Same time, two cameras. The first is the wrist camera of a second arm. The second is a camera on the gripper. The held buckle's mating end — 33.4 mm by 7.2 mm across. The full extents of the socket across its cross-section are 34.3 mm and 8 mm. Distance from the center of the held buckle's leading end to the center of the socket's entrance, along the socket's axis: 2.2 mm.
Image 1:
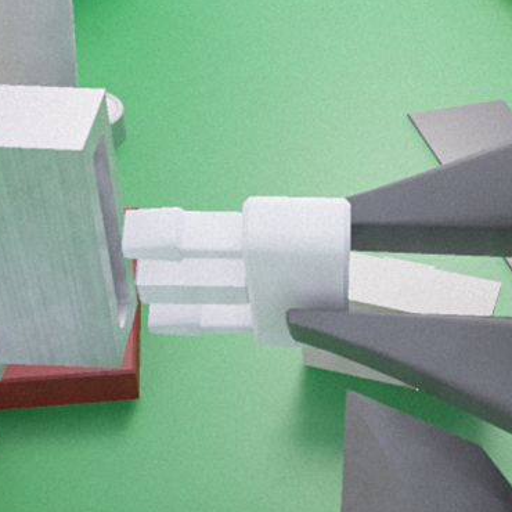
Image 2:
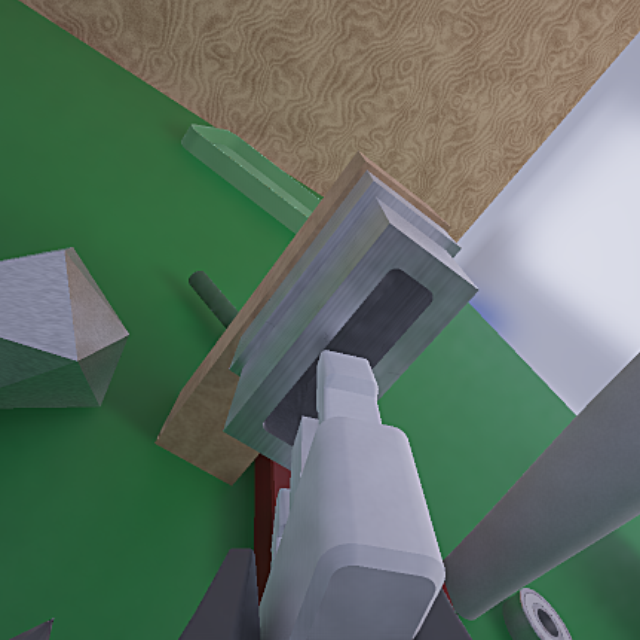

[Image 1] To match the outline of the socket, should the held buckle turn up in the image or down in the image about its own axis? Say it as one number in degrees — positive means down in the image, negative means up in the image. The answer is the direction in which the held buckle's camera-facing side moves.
-21

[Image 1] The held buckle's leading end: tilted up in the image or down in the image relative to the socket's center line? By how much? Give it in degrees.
Down, 1 deg
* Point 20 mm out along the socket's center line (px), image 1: (238, 240)
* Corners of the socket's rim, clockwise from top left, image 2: (394, 264), (437, 295), (299, 450), (259, 427)
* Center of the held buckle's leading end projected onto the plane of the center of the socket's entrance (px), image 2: (319, 426)
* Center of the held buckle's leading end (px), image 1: (139, 275)
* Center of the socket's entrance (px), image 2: (343, 365)

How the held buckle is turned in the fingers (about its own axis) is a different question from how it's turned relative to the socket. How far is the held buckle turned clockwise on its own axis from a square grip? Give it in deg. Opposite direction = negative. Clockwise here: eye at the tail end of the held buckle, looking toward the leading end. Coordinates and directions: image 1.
+15
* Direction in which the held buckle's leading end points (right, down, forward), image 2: [-0.03, -0.37, 0.93]
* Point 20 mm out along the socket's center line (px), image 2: (349, 456)

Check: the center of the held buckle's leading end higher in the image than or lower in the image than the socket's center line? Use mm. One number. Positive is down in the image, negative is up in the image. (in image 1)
+6.4

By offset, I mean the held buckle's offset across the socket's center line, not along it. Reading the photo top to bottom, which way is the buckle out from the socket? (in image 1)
Toward the bottom

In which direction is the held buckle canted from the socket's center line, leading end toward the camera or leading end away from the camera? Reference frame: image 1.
Toward
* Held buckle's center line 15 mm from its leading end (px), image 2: (321, 515)
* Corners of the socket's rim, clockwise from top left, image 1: (103, 128), (130, 300), (121, 331), (92, 158)
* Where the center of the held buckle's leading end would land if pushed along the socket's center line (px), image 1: (125, 275)
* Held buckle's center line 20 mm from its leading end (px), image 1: (258, 277)
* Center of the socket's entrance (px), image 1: (112, 235)

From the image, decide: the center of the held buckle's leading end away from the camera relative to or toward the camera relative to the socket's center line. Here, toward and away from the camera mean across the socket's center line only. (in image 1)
Away

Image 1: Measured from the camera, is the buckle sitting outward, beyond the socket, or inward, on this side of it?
Outward
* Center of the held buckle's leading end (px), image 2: (319, 435)
